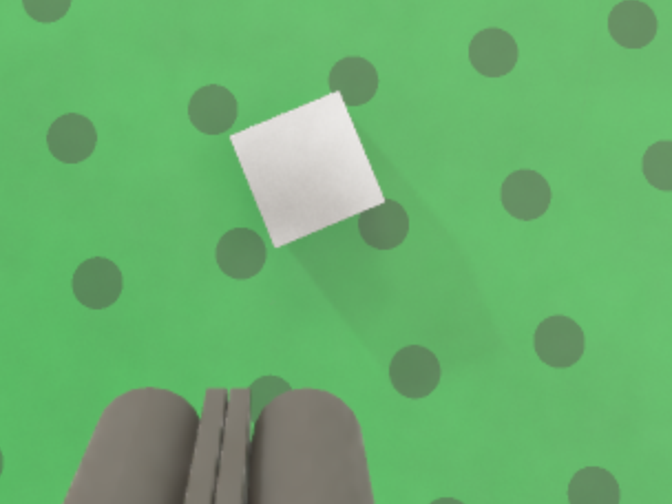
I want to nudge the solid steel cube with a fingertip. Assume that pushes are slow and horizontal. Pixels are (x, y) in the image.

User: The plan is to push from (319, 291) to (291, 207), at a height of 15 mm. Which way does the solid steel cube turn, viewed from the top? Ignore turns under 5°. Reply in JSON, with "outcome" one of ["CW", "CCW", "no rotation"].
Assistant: {"outcome": "CW"}
